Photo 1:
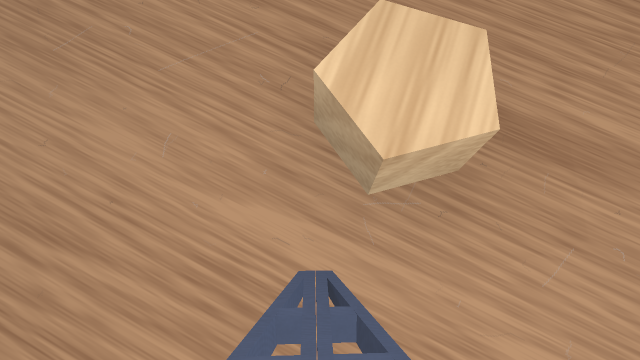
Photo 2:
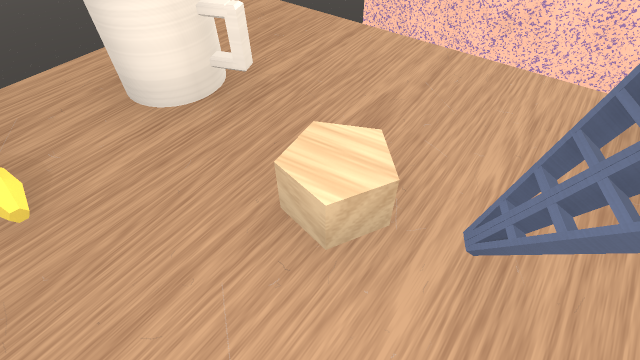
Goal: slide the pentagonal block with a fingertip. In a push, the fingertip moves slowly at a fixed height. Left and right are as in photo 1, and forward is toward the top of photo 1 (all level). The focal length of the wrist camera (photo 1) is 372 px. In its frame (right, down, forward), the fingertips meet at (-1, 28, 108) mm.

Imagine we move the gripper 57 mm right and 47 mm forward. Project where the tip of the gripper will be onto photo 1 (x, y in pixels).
(485, 134)

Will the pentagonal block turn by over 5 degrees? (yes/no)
yes
